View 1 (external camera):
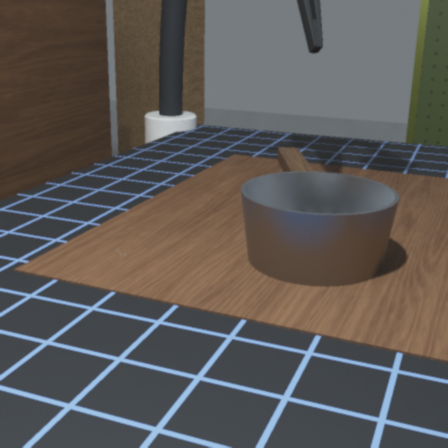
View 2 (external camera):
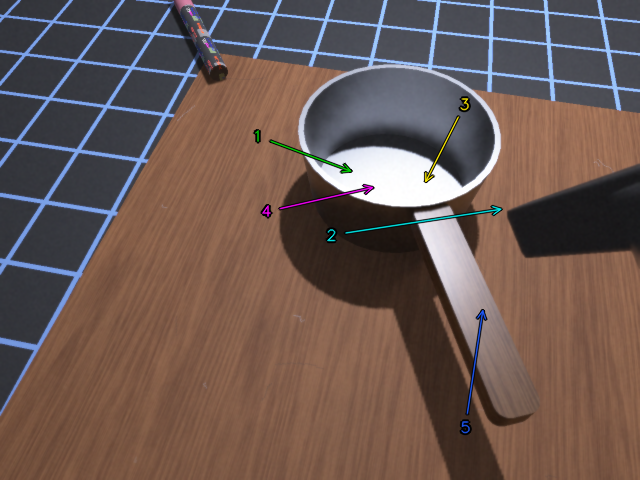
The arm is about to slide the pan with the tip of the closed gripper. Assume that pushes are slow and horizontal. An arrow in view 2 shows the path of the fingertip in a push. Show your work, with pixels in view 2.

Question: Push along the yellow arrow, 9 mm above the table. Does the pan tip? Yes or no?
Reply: Center of mass: (396, 175)
Path: (458, 116) to (425, 181)
The push is 9 mm up, and the edge of the base is 50 mm past the center of mass.
Tipping takes table friction over about 5.6, and most tables have less.
Answer: No
